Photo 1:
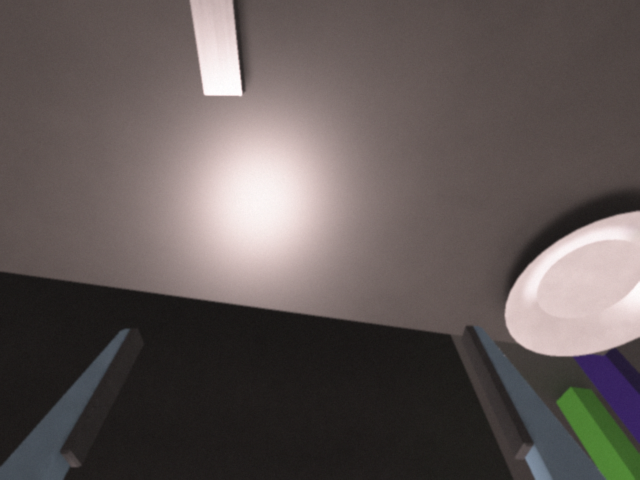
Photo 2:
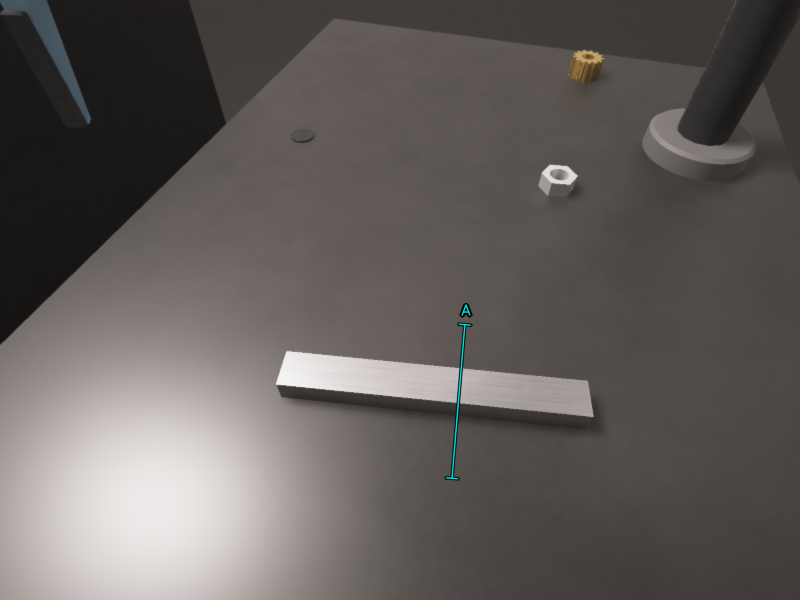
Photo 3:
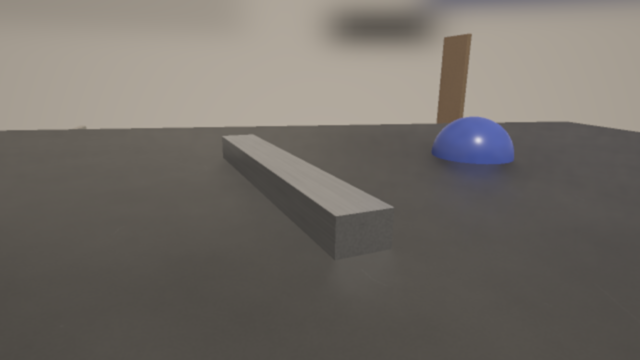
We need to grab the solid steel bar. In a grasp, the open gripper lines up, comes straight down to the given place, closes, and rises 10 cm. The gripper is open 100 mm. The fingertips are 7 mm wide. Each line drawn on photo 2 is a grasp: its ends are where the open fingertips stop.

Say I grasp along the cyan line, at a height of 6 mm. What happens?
It's held firmly, and lifts cleanly.
